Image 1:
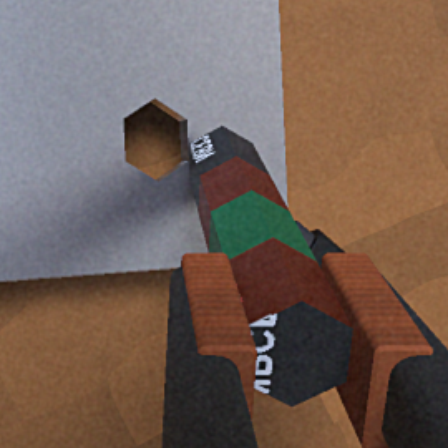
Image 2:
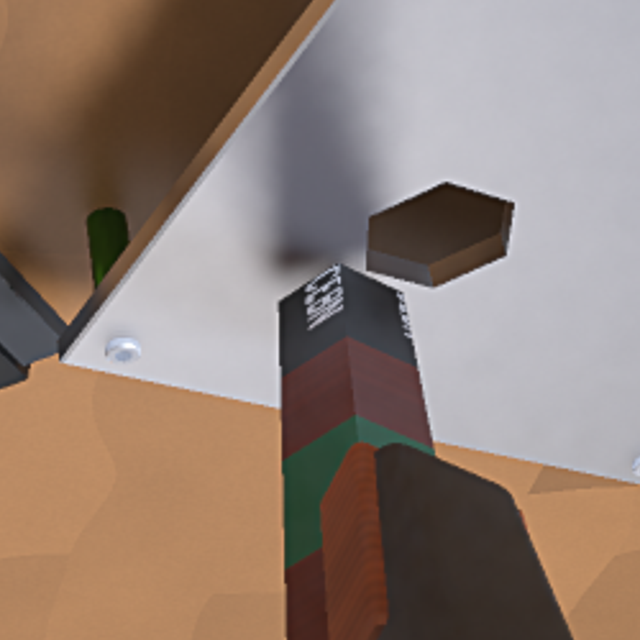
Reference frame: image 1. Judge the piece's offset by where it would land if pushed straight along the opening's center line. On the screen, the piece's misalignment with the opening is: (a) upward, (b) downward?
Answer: (b) downward
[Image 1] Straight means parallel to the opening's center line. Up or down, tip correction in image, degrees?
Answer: Down 17.5°
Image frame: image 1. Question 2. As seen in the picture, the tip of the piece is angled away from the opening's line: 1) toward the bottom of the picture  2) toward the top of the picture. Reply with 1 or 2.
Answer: 2
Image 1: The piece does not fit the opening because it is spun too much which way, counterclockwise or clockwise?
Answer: counterclockwise
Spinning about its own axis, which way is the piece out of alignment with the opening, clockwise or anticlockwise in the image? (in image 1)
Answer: It's out anticlockwise.
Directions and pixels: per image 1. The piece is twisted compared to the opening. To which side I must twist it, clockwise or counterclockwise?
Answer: Clockwise
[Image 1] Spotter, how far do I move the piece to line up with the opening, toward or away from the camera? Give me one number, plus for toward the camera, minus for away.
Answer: +13.1 mm
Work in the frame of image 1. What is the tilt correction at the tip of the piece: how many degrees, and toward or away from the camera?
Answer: 29.5° toward the camera
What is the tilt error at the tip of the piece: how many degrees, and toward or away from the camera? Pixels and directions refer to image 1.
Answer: 29.5° away from the camera
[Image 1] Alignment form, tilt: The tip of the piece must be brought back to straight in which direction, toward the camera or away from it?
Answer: The tip must be brought back 29.5° toward the camera.
